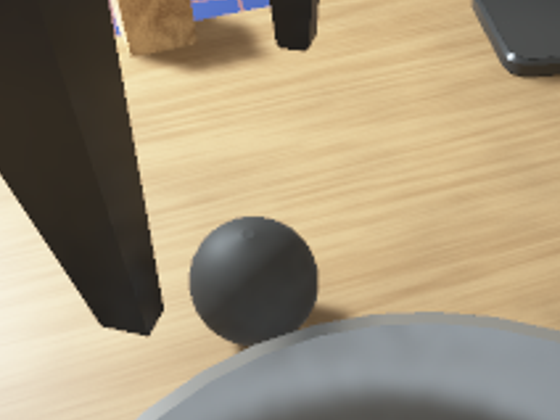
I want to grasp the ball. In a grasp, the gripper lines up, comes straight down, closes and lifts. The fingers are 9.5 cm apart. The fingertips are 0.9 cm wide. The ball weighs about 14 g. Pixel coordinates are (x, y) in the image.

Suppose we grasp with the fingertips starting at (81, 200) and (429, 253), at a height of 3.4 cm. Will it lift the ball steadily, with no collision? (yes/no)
no
